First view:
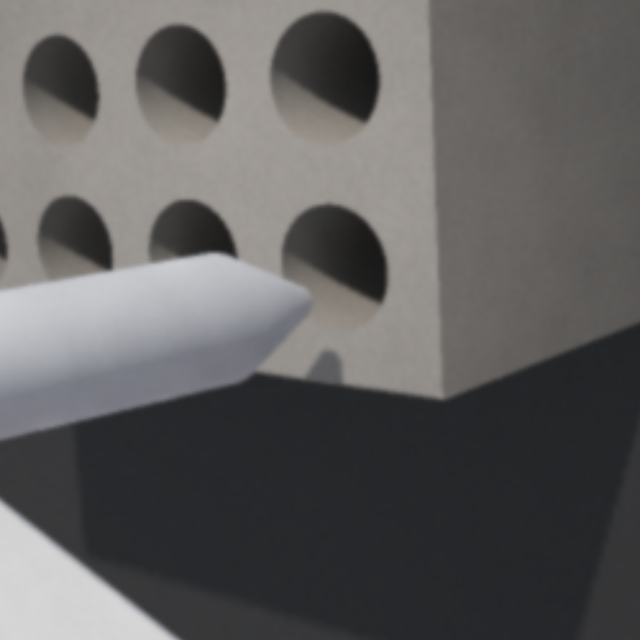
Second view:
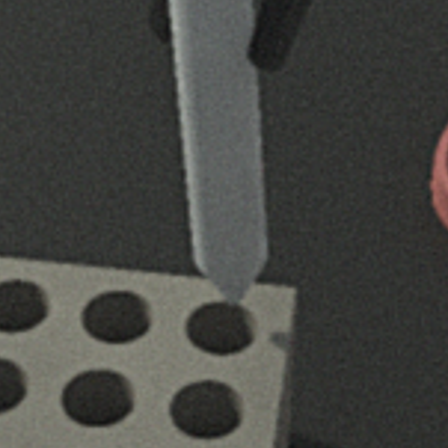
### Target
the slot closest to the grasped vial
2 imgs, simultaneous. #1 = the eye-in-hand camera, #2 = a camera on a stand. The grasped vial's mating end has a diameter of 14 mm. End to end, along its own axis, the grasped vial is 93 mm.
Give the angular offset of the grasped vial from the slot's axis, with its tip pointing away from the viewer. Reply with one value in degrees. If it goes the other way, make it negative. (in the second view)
1.3

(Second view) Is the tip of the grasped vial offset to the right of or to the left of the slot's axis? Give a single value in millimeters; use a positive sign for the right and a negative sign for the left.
2.3

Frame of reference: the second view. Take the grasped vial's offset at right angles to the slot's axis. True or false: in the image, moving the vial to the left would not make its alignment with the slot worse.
True

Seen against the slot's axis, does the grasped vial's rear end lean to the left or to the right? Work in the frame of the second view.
left

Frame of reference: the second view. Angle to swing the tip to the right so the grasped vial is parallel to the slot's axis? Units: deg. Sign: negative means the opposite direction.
-3.8

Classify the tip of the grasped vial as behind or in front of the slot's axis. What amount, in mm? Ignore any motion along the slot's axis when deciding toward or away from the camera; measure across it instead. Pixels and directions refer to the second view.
behind, 1.2 mm

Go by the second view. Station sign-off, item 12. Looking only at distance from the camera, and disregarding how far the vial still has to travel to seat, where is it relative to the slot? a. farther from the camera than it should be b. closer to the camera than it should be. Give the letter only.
a
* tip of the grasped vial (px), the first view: [300, 302]
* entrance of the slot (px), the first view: [332, 268]
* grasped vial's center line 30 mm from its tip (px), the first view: [94, 345]
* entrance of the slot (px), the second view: [221, 327]
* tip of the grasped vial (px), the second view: [234, 297]
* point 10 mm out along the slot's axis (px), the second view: [222, 293]
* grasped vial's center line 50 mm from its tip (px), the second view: [219, 112]
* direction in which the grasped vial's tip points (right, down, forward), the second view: [0.04, 0.73, 0.68]
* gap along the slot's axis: 7.5 mm
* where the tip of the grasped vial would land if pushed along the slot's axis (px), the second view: [233, 323]
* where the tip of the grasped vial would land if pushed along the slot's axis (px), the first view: [344, 288]

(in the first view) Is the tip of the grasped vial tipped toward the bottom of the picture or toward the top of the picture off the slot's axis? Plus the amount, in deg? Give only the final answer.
down, 4.0°

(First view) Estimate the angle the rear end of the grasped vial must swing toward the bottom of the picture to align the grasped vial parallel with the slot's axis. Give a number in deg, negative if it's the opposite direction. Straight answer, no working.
4.0
